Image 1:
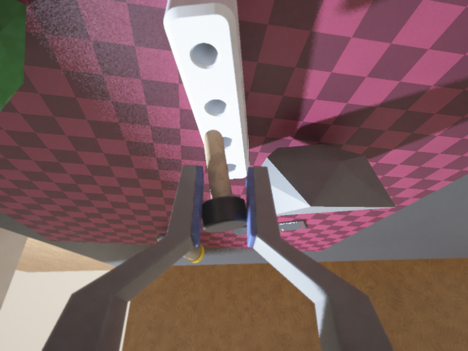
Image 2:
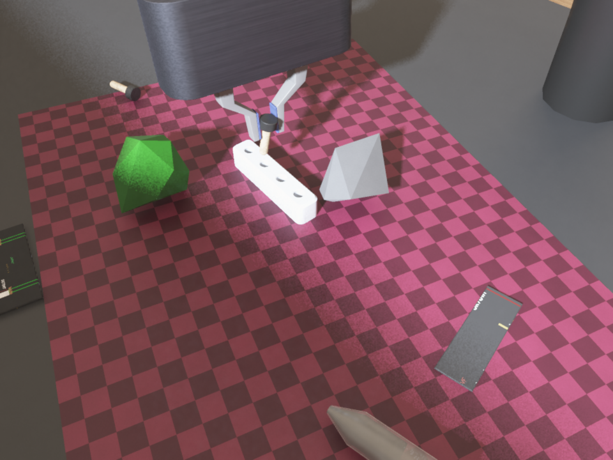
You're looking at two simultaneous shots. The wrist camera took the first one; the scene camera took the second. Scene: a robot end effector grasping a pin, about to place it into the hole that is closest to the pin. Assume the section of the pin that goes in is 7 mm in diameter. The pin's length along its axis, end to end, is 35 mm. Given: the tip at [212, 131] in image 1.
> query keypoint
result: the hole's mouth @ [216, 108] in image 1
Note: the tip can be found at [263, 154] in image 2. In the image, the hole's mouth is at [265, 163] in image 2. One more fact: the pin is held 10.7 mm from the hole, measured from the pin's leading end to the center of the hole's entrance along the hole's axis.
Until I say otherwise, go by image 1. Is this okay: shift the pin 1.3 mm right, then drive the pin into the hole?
Not yet. Tilt the pin's rear end 10° left and 5° closer to the camera, pivoting on its tip. Then make that move, and guide it straight in.
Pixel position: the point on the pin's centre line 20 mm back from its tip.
[219, 182]
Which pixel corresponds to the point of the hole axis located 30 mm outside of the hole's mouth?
[213, 178]
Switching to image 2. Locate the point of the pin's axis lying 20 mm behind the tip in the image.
[266, 134]
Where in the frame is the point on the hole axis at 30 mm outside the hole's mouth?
[262, 134]
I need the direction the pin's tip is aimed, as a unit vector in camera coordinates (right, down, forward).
[-0.19, 0.67, 0.72]
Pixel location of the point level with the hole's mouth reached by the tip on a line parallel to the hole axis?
[263, 164]
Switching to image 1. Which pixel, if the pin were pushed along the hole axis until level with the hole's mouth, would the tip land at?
[213, 108]
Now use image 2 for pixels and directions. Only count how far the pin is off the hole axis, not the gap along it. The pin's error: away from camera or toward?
Toward the camera.
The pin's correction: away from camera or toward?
Away from the camera.
